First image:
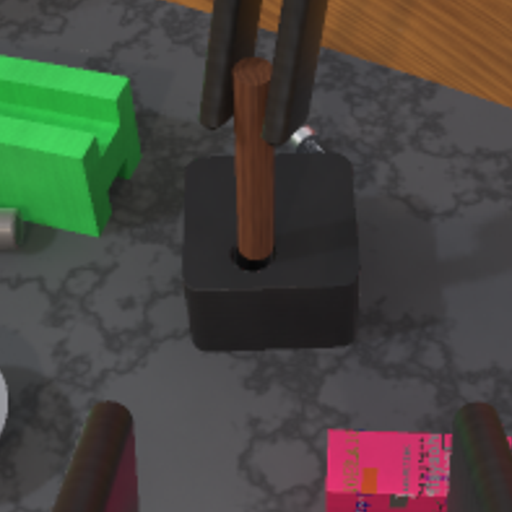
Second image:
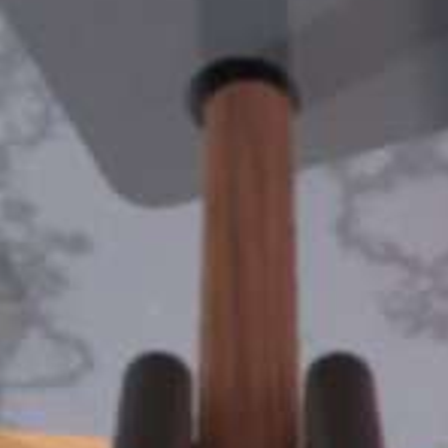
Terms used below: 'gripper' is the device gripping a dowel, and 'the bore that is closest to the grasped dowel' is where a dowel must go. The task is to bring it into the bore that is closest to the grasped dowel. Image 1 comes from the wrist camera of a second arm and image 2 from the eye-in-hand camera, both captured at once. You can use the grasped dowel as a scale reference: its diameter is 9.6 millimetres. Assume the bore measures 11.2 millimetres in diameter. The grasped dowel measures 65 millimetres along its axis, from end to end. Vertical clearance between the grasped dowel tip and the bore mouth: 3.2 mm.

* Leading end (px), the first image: (255, 246)
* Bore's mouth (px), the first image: (253, 253)
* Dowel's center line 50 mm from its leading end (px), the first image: (254, 116)
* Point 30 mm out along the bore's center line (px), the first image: (248, 180)
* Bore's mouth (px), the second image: (242, 100)
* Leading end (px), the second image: (249, 116)
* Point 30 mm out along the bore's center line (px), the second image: (232, 289)
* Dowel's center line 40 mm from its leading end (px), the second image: (248, 386)
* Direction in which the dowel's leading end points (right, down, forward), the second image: [-0.01, -0.72, 0.70]
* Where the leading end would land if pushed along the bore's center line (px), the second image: (250, 98)
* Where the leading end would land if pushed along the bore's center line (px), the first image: (256, 253)
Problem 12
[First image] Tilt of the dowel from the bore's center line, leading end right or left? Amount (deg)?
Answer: Left, 2°
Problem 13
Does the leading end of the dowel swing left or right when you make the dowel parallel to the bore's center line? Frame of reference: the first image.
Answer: Right
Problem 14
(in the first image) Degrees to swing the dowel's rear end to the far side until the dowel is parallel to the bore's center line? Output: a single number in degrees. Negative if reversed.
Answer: 1
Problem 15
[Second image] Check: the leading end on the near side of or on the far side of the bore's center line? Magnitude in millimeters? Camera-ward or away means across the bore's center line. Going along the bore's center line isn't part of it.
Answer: 0 mm
